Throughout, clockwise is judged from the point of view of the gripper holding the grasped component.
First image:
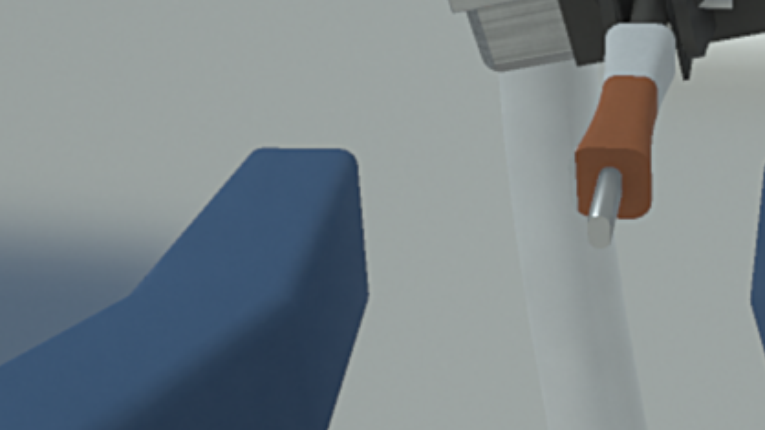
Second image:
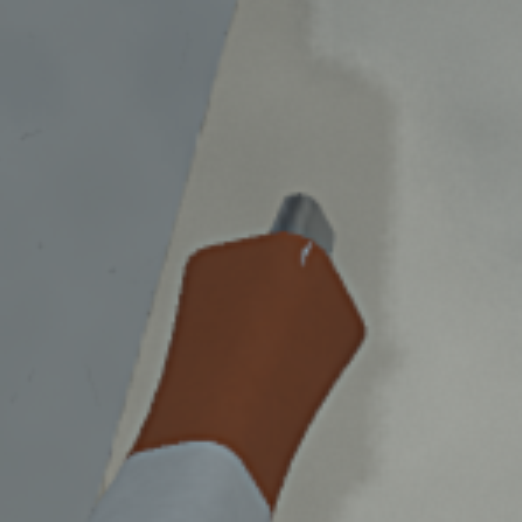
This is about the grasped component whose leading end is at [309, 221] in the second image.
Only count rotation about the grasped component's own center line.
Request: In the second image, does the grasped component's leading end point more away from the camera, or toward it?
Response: away
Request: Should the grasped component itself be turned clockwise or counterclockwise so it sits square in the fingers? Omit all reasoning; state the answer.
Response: clockwise
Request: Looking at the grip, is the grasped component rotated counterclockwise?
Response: yes
